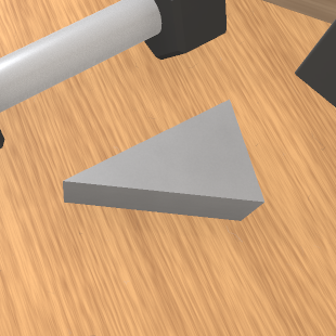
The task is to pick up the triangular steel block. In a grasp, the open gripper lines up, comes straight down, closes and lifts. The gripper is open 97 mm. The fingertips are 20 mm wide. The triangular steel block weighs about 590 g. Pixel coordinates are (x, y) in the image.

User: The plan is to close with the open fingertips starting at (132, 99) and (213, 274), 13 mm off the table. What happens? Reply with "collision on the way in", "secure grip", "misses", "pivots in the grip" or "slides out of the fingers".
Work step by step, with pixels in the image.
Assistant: Way in: clear.
The fingers overlap it by 21 mm from their tips.
Width at the pads: 38 mm
Once gripped, the pads press on it about 15° from head-on.
Weight: about 590 g
Center of mass: (179, 171), 5 mm horizontally from the middle of where it's gripped
The pads can hold that.
Answer: secure grip
